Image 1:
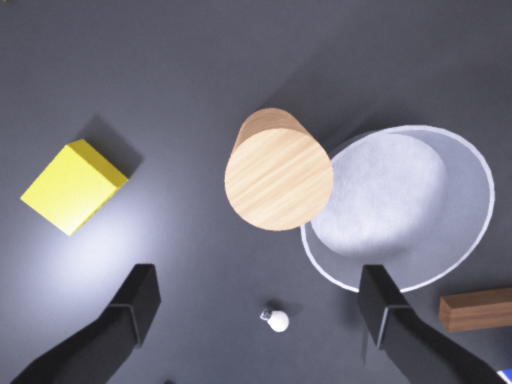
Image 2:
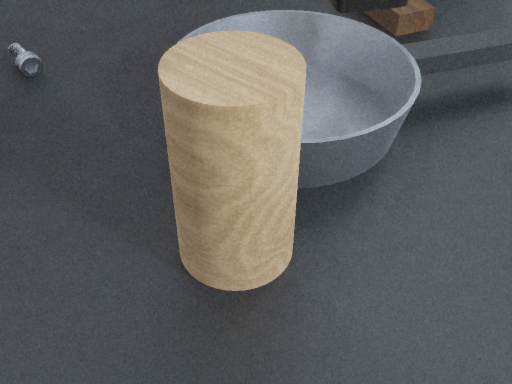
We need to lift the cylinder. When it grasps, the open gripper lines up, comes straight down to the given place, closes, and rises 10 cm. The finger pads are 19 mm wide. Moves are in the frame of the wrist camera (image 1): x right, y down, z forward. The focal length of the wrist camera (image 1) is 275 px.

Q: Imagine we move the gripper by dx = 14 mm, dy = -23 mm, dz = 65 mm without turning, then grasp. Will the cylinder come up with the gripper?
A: No.

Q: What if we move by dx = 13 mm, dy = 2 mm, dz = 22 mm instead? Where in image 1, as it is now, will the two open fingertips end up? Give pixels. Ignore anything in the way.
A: (197, 273) and (367, 273)

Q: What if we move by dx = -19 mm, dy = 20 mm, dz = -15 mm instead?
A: (95, 348) and (323, 349)
